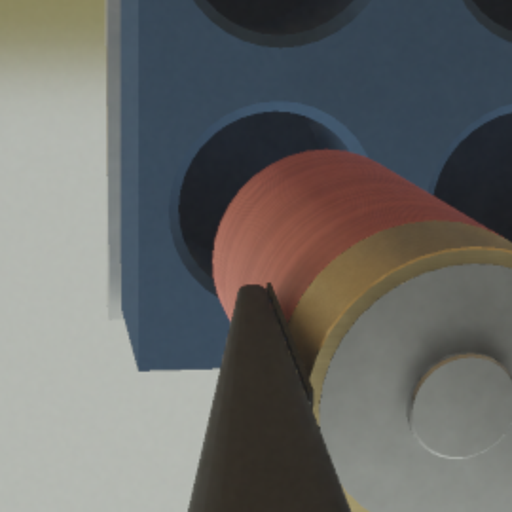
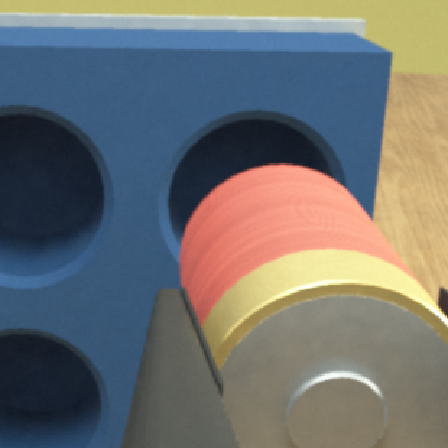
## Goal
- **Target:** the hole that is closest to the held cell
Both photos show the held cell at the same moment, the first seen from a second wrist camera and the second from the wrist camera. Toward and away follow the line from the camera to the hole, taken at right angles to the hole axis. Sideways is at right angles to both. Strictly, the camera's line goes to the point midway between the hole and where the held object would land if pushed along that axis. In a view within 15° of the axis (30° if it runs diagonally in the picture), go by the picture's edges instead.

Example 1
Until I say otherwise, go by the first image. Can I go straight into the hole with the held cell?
Yes. It's lined up and straight, so push it straight in.
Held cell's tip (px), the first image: (319, 257)
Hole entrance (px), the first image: (274, 209)
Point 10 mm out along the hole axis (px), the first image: (285, 221)
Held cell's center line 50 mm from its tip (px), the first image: (425, 367)
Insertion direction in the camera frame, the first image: [-0.12, -0.33, 0.94]
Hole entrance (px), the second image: (252, 205)
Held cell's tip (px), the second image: (275, 259)
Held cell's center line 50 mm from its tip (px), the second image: (321, 376)
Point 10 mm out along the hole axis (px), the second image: (257, 218)
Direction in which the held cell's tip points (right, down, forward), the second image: [0.04, -0.38, 0.92]
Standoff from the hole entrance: 36.5 mm
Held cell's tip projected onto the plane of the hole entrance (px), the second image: (254, 206)
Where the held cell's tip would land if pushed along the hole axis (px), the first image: (271, 207)
